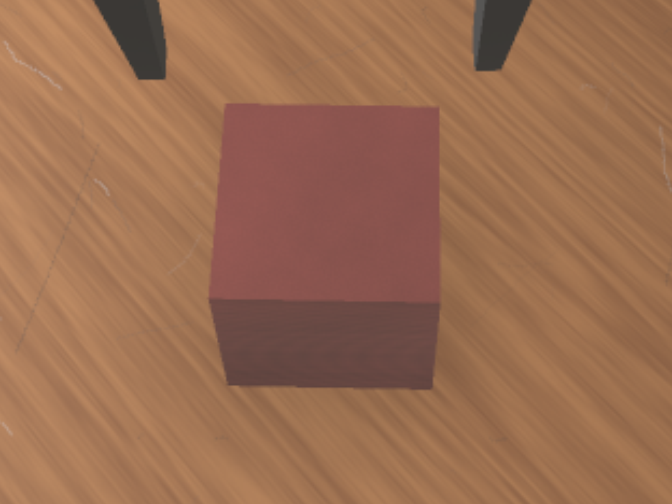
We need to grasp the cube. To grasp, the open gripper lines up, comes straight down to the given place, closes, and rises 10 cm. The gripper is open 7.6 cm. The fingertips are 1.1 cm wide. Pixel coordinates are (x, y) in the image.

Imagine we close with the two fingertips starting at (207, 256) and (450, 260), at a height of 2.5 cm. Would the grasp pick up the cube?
Yes
